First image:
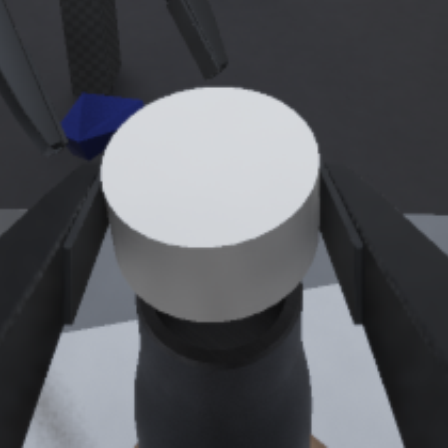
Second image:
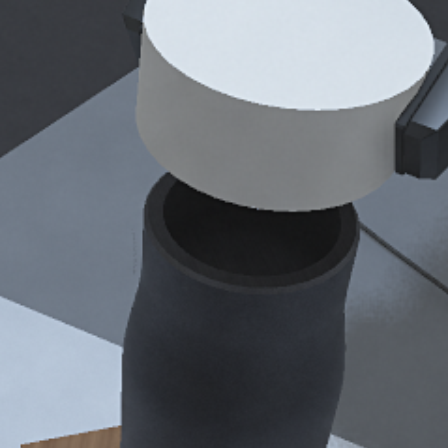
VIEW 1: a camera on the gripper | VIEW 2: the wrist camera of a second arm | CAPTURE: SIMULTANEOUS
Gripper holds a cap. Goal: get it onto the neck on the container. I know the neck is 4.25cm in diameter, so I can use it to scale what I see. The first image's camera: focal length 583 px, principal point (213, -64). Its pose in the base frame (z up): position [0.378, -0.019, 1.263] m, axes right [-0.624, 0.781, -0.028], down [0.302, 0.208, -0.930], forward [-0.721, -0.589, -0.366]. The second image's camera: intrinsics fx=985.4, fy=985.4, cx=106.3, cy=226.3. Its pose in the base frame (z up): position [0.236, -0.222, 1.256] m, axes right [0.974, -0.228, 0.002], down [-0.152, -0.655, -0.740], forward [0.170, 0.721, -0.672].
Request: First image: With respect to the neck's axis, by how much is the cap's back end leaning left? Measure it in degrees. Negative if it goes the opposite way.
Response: 3
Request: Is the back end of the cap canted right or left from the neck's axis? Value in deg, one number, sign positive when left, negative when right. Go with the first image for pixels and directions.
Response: 3
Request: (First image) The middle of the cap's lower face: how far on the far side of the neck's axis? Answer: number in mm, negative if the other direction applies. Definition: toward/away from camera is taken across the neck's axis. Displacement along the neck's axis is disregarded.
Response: -1.5
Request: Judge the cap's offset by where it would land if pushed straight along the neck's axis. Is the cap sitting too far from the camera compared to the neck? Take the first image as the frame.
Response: No
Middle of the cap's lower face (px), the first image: (216, 222)
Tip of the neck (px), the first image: (218, 279)
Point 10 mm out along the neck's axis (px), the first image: (217, 251)
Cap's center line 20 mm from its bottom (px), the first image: (209, 156)
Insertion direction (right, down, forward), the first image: [0.03, 0.93, 0.37]
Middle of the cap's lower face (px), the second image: (268, 122)
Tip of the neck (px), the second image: (251, 213)
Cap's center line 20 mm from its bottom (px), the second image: (286, 28)
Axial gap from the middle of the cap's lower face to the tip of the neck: 21.2 mm
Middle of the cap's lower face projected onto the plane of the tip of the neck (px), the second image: (256, 209)
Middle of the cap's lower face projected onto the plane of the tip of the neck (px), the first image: (218, 285)
